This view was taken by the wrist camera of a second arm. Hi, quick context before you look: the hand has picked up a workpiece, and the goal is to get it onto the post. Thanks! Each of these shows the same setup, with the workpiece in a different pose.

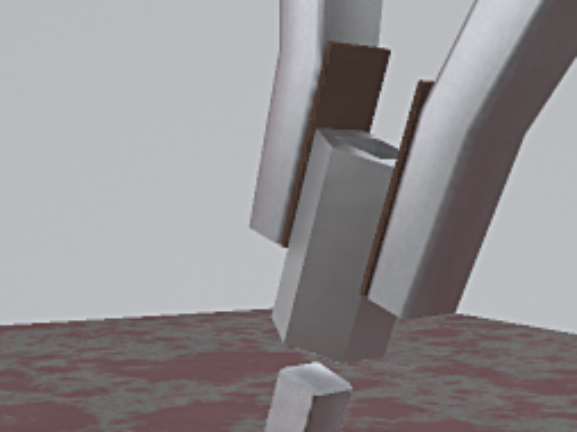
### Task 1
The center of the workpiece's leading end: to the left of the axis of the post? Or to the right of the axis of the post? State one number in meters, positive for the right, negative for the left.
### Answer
0.0000
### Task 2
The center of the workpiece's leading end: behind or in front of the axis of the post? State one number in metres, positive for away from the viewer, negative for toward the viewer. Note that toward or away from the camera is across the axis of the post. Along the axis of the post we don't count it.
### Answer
0.0000
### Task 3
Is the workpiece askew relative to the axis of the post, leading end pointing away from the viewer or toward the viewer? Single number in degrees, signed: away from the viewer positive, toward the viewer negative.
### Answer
0
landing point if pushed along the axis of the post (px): (317, 375)
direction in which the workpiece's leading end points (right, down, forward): [-0.25, 0.84, 0.48]

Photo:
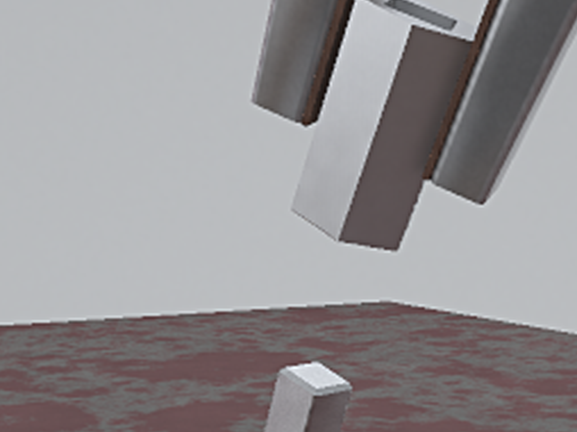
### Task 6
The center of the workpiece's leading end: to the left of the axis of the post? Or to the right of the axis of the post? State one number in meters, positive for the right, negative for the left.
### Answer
-0.0013
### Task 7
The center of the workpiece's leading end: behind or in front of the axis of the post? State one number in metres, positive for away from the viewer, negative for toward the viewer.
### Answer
-0.0018
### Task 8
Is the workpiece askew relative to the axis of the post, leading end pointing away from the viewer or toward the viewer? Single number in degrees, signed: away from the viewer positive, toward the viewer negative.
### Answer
+5
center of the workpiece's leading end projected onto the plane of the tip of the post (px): (308, 377)
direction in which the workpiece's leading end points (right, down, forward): [-0.31, 0.78, 0.55]

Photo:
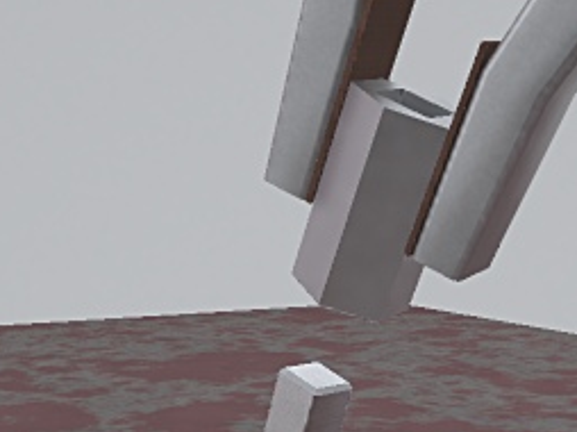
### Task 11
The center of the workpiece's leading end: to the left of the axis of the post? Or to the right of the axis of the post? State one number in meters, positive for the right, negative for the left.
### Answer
+0.0017
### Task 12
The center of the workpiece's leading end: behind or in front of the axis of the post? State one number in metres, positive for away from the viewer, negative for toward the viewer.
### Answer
+0.0017
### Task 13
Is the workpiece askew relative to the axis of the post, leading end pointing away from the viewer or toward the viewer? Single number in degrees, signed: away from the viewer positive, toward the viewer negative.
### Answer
+3
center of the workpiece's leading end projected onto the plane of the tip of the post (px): (327, 373)
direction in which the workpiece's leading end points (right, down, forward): [-0.30, 0.79, 0.53]

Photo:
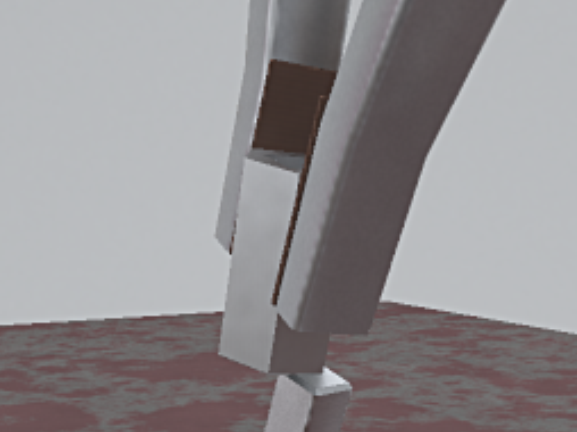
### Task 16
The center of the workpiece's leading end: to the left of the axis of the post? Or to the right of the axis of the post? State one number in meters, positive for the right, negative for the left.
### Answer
-0.0080
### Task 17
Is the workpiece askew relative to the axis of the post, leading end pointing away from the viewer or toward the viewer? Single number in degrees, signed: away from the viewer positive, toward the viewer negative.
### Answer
-4
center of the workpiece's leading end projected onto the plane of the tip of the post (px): (271, 363)
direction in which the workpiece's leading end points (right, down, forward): [-0.18, 0.89, 0.42]

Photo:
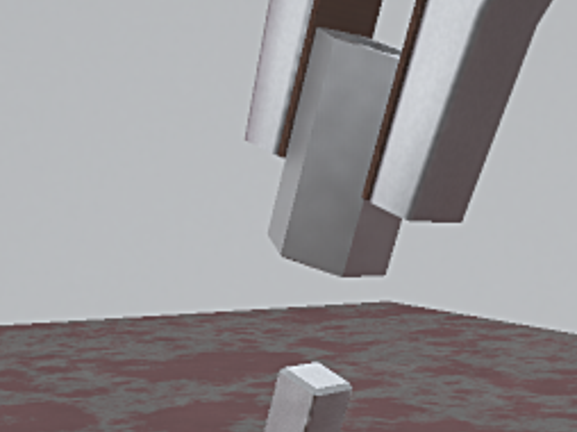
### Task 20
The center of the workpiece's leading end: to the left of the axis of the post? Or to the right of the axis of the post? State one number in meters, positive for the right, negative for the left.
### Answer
-0.0036
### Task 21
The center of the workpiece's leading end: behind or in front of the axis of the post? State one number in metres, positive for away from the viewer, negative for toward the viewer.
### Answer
-0.0019
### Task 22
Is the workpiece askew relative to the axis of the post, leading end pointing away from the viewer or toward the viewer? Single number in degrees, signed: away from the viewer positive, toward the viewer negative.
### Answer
-2
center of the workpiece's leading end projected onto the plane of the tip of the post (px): (295, 374)
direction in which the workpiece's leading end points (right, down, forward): [-0.26, 0.86, 0.45]

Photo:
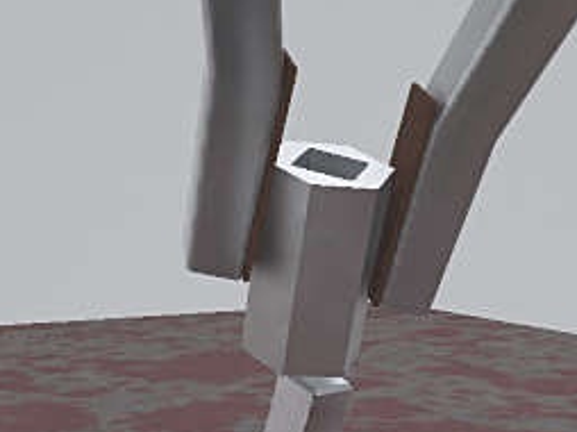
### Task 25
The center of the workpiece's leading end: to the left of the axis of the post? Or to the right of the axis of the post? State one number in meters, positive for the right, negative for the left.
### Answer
-0.0037
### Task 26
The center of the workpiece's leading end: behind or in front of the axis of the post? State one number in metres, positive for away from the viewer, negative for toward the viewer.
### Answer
-0.0016
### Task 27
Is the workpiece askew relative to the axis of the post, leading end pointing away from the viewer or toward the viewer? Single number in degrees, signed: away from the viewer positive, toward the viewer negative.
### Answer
+6
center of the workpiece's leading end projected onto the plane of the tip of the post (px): (295, 373)
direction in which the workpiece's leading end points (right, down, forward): [-0.16, 0.80, 0.57]

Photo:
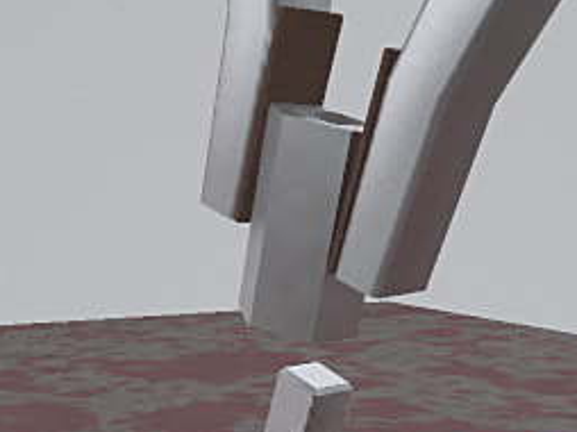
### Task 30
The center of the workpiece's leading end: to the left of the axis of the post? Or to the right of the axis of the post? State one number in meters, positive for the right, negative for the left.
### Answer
-0.0055
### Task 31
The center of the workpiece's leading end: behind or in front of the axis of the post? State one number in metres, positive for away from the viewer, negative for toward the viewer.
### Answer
-0.0058
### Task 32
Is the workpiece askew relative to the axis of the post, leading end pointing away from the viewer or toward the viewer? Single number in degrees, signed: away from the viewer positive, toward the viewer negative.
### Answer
-3
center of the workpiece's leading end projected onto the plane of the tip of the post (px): (282, 380)
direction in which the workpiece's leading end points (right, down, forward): [-0.19, 0.88, 0.43]
